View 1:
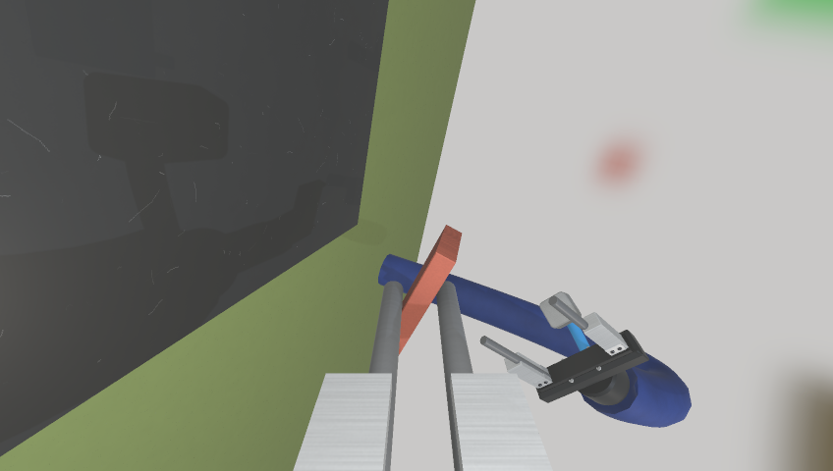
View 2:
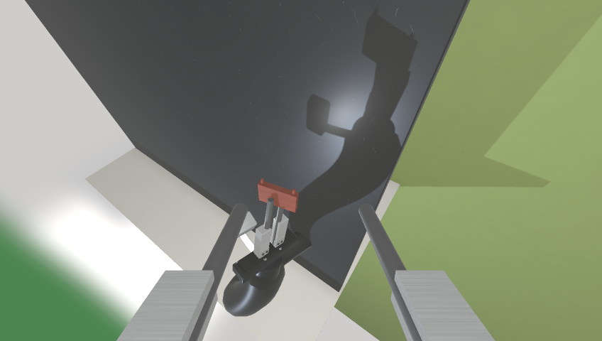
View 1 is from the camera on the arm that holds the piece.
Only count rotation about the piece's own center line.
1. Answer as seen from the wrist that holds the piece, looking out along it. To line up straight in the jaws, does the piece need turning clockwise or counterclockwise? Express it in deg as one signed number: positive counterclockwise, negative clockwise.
+27
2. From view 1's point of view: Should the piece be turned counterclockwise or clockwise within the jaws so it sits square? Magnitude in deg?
counterclockwise, 27 degrees
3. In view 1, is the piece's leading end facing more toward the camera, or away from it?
away
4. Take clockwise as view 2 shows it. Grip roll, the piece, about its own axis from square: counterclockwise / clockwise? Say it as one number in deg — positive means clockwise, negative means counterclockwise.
-27
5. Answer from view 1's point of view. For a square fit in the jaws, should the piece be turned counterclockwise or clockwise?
counterclockwise
